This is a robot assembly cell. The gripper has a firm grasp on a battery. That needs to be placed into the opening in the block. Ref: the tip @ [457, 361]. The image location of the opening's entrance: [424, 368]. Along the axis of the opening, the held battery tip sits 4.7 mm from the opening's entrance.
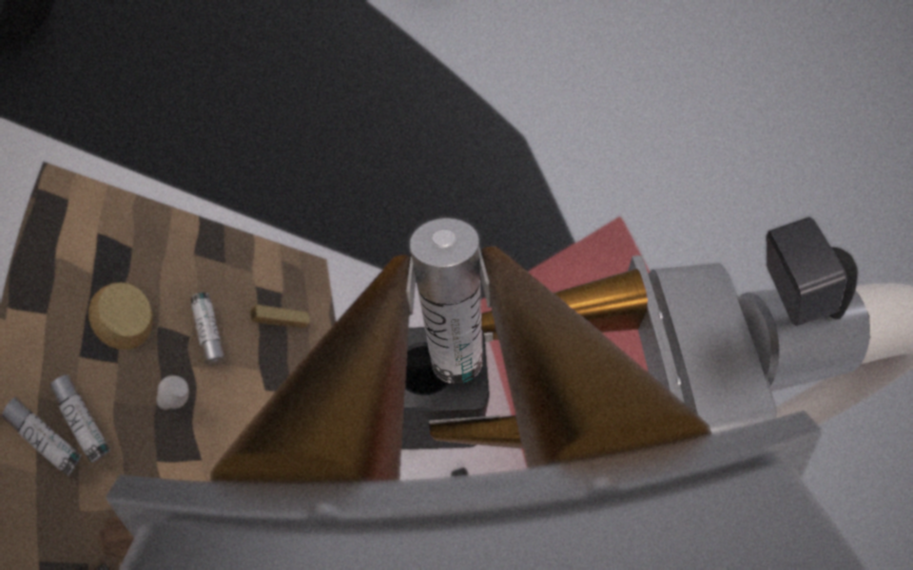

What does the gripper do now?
Swing the battery's back end 4° to the right and 6° toward the viewer, pivoting on its tip. Shift the battery 13.9 mm to the left. Then push it straight in.
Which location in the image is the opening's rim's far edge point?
[423, 344]
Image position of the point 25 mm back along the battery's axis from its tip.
[453, 327]
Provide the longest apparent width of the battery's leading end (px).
50 px
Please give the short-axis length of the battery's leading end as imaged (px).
42 px
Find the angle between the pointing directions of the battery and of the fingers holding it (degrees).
64°
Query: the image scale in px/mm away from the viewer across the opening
2.1
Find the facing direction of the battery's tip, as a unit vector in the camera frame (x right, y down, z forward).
[0.05, 0.65, 0.76]
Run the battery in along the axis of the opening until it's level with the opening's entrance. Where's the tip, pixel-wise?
[456, 366]
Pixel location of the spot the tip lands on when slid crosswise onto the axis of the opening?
[423, 363]
